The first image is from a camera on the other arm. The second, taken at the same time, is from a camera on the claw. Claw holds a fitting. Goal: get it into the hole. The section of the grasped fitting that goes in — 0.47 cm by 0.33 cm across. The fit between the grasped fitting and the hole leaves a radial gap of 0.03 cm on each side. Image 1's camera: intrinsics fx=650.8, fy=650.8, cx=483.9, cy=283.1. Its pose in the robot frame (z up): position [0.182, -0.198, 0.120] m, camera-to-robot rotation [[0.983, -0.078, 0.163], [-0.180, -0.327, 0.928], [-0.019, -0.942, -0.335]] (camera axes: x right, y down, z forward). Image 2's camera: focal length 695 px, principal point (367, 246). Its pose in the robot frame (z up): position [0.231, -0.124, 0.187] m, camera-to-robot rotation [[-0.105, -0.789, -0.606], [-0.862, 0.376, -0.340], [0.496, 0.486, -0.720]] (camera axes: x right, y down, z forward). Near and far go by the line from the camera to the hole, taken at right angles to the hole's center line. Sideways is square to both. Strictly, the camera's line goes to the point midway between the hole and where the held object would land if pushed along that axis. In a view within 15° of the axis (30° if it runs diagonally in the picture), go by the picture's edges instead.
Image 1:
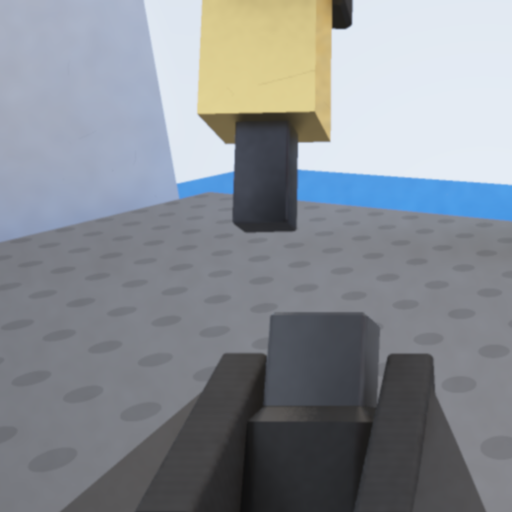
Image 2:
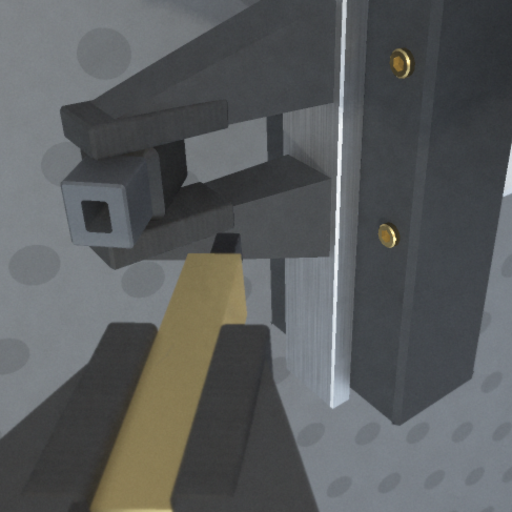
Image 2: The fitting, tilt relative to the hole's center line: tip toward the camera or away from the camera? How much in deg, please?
1° toward
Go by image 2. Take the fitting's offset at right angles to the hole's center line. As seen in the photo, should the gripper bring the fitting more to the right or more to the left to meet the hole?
It should bring it more to the left.
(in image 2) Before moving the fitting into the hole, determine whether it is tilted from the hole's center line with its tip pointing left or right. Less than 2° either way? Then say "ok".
Left
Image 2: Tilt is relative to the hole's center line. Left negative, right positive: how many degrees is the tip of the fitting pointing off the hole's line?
-3°
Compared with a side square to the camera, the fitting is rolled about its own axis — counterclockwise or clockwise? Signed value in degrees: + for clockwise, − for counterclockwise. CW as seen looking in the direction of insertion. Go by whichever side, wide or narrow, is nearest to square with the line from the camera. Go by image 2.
-19
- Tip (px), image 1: (265, 227)
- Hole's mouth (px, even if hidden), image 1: (328, 318)
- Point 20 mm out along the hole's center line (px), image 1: (337, 158)
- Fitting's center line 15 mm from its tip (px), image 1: (269, 68)
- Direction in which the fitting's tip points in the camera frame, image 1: [0.03, 0.98, -0.17]
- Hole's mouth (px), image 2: (96, 216)
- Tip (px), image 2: (230, 246)
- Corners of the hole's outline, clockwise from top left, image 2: (80, 199), (107, 201), (112, 233), (86, 231)
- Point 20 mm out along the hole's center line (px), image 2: (36, 295)
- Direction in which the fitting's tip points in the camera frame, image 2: [0.00, -0.55, 0.83]
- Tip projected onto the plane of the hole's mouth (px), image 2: (236, 230)
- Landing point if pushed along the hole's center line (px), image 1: (261, 279)
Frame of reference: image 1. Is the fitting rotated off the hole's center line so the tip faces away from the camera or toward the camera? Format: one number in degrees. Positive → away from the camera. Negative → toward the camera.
+2
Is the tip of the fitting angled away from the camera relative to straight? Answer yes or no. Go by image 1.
yes
